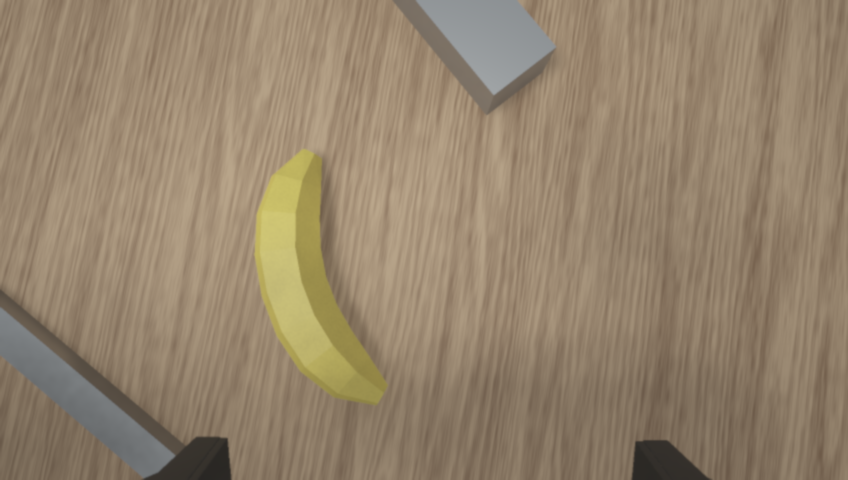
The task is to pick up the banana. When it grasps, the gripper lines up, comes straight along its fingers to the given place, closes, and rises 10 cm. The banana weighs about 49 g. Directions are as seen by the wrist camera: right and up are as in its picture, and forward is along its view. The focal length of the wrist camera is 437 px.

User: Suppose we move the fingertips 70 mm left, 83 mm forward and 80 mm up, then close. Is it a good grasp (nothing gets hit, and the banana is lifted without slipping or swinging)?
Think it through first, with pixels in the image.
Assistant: Open fingertips: (159, 203) and (392, 203)
Their height above the table: 8 mm
Way in: clear.
The fingers overlap it by 21 mm from their tips.
Width at the pads: 29 mm
Once gripped, the pads press on it about 5° from head-on.
Weight: about 49 g
Center of mass: (305, 283)
The pads can hold that.
Answer: Yes
